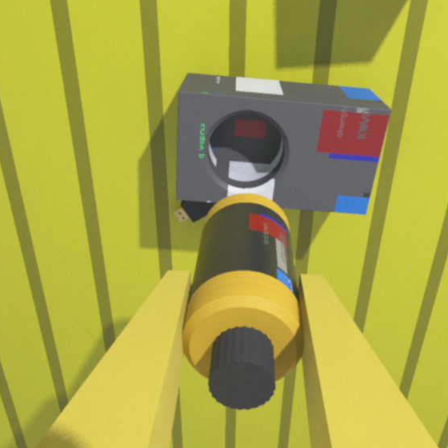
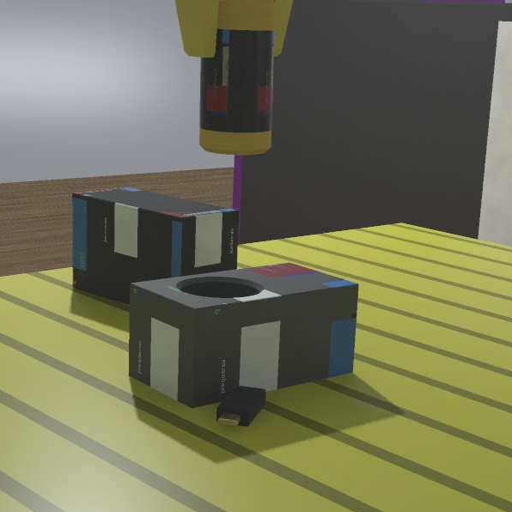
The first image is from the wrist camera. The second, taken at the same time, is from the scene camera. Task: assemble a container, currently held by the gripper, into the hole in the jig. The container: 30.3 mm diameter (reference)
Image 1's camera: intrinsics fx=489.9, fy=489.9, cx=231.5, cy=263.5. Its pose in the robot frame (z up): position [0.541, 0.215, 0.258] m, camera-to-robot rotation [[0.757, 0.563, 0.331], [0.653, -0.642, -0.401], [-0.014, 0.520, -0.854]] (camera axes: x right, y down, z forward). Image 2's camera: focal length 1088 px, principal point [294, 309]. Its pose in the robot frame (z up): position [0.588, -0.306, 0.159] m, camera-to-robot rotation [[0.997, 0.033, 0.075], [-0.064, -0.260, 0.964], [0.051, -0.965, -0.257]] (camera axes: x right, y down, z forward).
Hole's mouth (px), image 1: [246, 154]
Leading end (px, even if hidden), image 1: [246, 230]
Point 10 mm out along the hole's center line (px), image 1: [246, 161]
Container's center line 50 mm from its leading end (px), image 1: [243, 318]
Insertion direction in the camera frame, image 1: [0.01, -0.52, 0.85]
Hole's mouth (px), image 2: [220, 286]
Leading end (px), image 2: [235, 150]
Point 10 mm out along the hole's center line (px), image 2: [221, 264]
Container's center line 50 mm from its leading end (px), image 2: [238, 28]
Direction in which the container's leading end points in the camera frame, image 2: [-0.04, 0.96, 0.28]
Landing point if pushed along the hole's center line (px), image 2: [229, 290]
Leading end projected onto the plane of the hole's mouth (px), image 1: [244, 169]
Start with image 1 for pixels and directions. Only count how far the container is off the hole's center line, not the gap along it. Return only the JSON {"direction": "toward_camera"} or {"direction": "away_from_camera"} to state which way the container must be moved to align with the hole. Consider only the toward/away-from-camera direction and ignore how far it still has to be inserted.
{"direction": "toward_camera"}
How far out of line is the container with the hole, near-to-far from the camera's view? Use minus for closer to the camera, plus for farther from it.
+7.0 mm
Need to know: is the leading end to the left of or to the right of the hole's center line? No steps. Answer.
Left
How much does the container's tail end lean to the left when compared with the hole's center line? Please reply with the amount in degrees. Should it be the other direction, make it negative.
1
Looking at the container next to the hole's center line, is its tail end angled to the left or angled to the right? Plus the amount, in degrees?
Left, 1°
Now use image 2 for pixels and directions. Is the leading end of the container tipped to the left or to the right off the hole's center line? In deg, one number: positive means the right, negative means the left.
1
